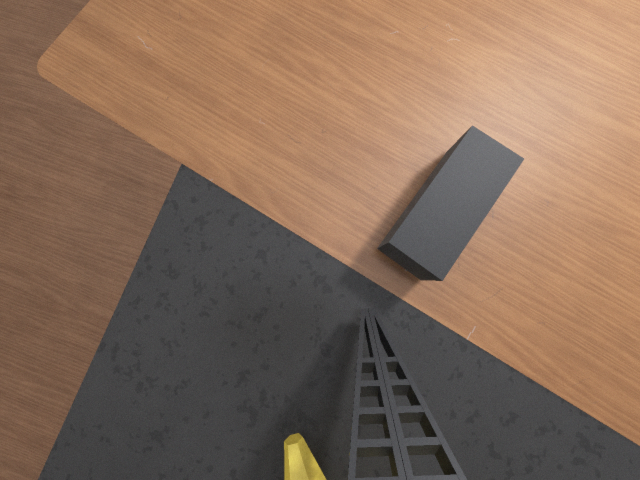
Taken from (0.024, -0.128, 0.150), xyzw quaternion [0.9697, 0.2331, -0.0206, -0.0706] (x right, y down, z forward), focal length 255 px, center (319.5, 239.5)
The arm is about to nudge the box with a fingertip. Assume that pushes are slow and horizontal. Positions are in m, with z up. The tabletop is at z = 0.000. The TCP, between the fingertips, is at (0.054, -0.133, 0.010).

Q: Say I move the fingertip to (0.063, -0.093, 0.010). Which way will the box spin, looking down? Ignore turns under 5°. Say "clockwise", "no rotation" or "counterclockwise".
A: no rotation

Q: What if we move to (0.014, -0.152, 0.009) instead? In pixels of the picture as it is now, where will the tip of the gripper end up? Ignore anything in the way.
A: (285, 311)
